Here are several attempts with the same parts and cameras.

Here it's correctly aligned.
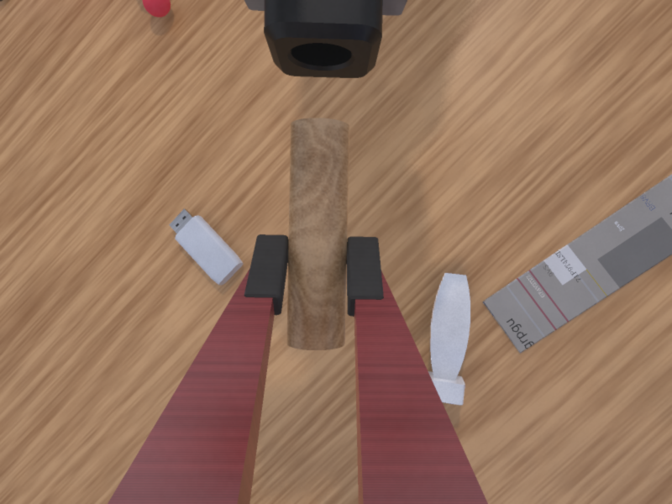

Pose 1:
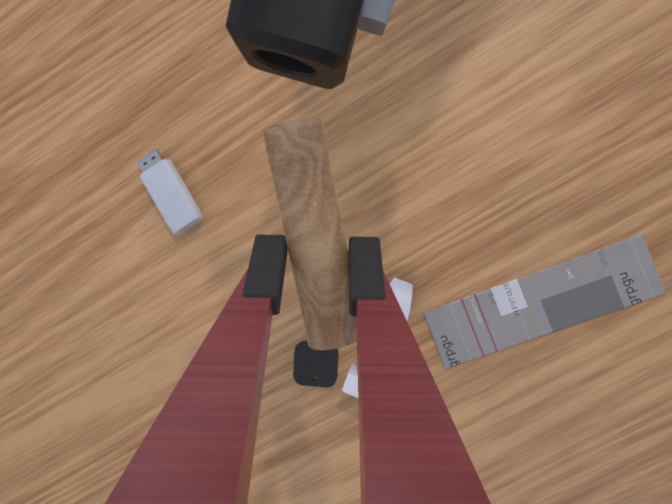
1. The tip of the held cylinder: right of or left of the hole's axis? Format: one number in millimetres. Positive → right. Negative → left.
+5.2

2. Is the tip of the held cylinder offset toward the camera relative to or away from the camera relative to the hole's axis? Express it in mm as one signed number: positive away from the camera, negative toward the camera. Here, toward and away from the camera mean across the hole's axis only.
-1.0

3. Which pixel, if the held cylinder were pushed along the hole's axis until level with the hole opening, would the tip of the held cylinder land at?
(305, 70)

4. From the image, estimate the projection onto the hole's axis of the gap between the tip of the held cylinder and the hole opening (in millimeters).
13.8 mm

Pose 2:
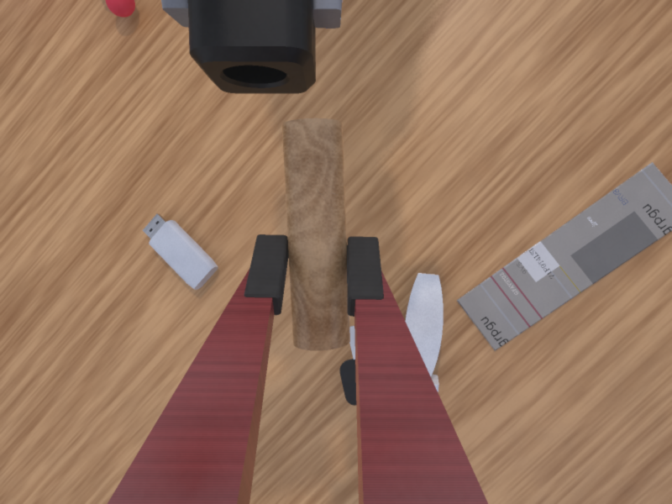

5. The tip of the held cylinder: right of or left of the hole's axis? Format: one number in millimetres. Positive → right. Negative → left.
+14.1

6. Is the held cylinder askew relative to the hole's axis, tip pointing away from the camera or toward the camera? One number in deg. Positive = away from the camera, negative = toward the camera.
-2.0

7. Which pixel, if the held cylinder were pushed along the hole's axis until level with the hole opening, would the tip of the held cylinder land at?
(311, 77)

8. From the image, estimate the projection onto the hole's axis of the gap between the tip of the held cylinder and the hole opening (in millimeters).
11.6 mm

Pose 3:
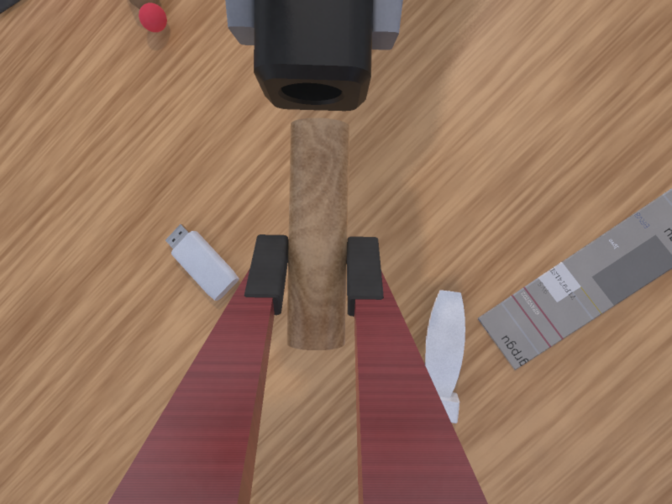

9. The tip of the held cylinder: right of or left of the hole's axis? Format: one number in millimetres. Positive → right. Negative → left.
+2.4

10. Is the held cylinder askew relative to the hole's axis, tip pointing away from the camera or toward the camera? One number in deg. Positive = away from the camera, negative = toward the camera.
0.0

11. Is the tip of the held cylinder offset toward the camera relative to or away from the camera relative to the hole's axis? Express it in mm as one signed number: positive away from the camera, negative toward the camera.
-0.5

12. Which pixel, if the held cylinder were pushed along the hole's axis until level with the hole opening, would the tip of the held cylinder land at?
(320, 94)

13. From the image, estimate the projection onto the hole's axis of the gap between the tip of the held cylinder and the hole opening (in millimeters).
8.1 mm

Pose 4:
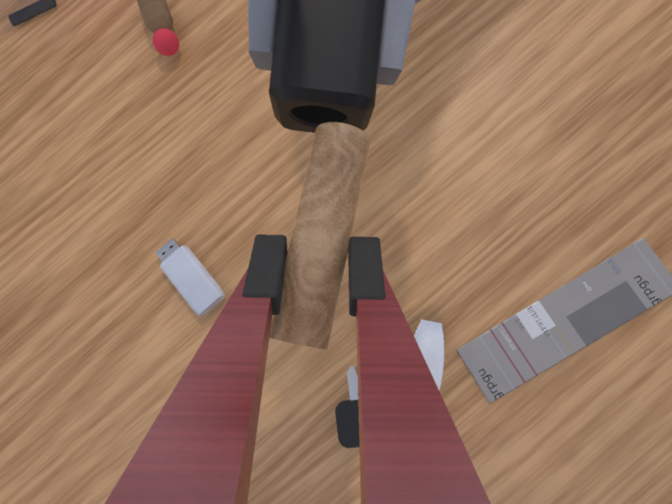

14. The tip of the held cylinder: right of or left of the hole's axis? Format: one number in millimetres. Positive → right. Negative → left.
+7.3

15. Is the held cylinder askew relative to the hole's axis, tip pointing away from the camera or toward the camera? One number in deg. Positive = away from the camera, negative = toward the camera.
+6.9

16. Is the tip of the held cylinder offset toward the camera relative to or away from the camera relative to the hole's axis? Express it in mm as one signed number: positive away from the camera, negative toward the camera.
-4.4

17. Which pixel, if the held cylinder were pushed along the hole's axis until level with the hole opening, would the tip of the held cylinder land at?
(345, 115)

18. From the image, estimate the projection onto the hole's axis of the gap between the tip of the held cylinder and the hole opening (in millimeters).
5.9 mm

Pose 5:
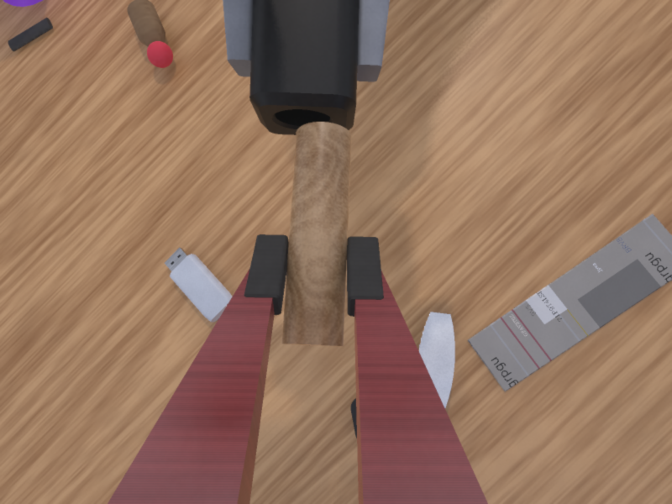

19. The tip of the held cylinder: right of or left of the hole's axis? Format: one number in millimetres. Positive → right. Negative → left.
+6.1

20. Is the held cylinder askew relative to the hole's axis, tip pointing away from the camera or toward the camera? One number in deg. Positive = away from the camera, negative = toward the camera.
+10.0

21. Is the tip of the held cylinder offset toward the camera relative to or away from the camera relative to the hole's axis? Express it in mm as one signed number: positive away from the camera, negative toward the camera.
-3.8

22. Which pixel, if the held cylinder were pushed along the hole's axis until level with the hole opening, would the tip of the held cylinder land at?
(324, 117)

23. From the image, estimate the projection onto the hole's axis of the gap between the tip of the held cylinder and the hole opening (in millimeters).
5.3 mm
